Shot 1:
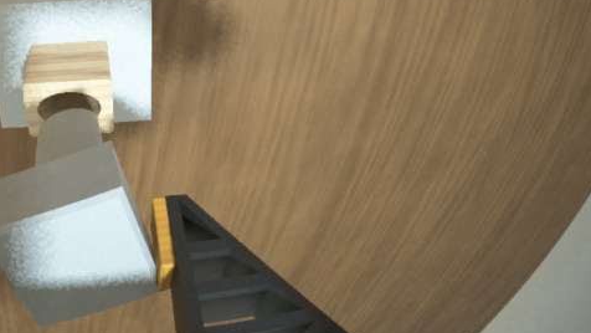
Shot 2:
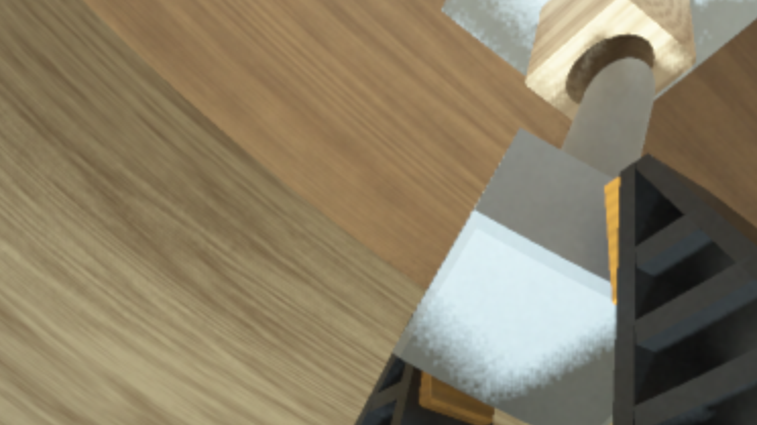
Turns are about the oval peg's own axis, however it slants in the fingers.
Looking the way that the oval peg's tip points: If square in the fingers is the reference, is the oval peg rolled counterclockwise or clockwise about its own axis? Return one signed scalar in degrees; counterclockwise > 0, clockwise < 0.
17
